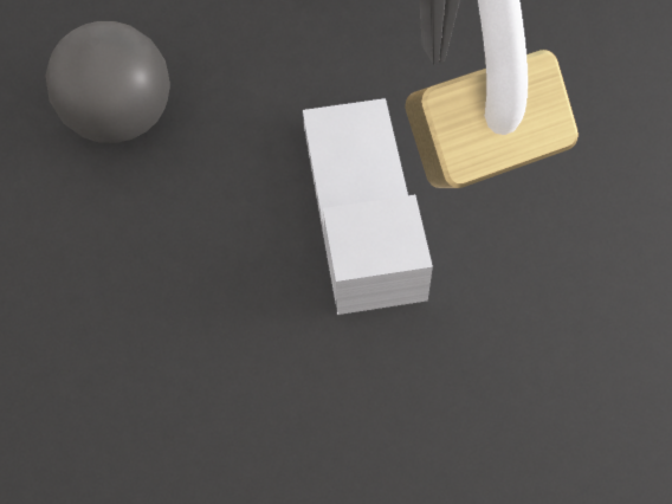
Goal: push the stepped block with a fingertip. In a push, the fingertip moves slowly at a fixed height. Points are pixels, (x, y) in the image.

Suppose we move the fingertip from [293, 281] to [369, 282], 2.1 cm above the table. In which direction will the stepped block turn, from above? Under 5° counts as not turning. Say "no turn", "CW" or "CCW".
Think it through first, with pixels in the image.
In the image, it goes mostly right.
The center of mass is at [367, 216]. Projected to the push's height, it's at [367, 211].
The push's line passes below the center of mass.
Pushing right, below the center of mass, turns it counterclockwise.
Answer: CCW
